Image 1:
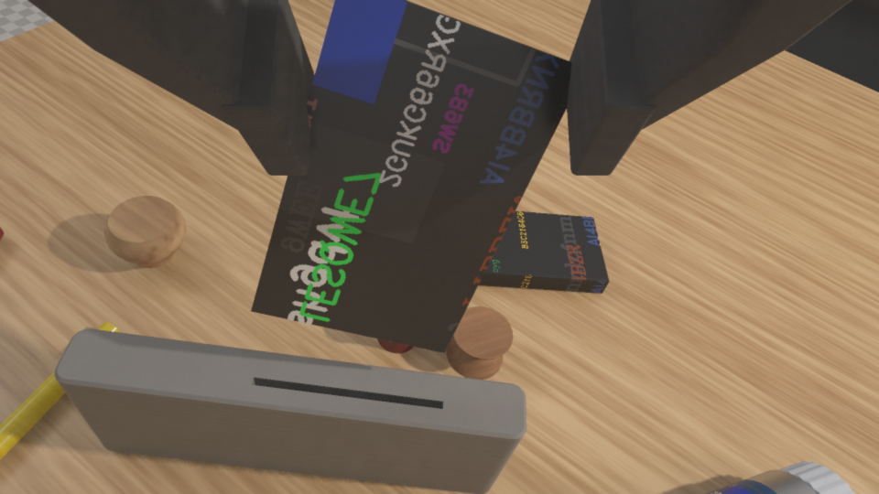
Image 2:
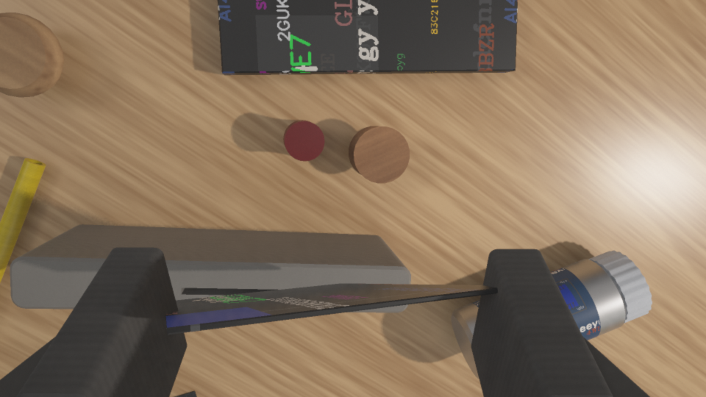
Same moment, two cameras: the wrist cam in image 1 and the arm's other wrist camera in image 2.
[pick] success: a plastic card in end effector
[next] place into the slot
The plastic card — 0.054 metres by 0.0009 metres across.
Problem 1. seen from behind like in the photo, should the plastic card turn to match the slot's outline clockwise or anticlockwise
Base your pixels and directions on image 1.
clockwise
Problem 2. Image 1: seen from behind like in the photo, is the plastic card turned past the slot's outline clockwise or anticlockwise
anticlockwise
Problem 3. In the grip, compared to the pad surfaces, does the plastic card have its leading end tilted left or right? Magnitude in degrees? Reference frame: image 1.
Left, 21°
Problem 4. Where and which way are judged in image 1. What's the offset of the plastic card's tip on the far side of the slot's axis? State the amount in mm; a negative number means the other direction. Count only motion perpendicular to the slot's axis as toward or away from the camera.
7.5
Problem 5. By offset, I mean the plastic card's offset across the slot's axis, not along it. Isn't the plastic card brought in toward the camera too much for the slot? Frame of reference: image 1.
No
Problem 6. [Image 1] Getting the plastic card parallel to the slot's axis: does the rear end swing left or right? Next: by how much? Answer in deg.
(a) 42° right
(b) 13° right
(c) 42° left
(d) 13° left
d
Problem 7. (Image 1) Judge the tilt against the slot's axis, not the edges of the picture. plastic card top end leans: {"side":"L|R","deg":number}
{"side":"R","deg":13}
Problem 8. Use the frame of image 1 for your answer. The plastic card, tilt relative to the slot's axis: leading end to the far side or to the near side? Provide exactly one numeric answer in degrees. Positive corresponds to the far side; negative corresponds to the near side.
-18
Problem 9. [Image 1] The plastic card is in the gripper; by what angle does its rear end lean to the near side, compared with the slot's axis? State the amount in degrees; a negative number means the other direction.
-18
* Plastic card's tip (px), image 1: (351, 332)
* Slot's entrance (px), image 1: (348, 393)
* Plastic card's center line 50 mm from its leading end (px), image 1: (412, 175)
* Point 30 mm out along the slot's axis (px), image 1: (352, 340)
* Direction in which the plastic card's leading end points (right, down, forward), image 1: [-0.35, 0.80, 0.49]
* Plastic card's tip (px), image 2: (259, 293)
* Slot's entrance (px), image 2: (263, 292)
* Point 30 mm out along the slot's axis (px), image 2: (260, 328)
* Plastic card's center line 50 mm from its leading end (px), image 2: (301, 298)
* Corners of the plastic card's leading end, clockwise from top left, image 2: (169, 300), (337, 283), (338, 286), (169, 304)
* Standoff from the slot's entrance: 21.2 mm
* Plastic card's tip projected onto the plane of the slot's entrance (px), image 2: (261, 272)
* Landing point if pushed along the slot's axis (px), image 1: (349, 369)
